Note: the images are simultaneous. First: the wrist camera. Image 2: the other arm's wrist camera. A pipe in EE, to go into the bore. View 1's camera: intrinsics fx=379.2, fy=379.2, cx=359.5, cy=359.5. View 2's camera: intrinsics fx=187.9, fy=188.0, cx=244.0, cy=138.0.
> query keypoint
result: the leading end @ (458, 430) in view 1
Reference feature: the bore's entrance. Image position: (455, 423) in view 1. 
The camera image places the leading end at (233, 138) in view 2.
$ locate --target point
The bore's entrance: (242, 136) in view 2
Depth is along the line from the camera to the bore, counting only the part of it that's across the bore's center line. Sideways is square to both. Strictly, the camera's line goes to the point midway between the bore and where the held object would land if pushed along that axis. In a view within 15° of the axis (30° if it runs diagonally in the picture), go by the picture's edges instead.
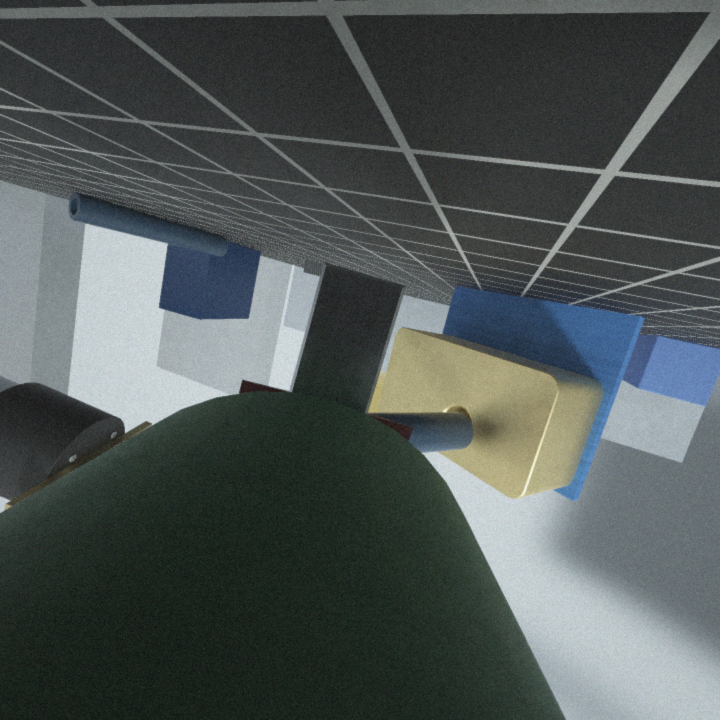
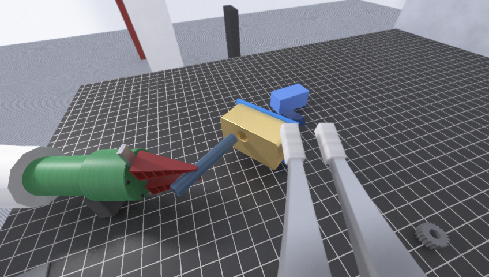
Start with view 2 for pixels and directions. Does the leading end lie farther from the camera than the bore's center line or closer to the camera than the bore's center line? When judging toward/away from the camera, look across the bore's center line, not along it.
Farther
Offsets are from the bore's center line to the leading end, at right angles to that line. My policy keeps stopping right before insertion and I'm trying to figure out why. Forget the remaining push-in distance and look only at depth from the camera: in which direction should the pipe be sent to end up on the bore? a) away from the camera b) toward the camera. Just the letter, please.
b
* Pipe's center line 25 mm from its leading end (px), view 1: (419, 432)
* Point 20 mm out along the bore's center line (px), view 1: (427, 424)
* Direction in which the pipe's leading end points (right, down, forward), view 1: [0.79, 0.08, 0.60]
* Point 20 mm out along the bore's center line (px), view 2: (233, 144)
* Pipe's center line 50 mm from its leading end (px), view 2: (208, 160)
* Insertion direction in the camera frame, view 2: [0.61, -0.58, 0.54]
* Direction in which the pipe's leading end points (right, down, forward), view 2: [0.61, -0.58, 0.54]
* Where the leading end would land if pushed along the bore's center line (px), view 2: (237, 134)
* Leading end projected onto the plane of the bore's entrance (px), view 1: (471, 430)
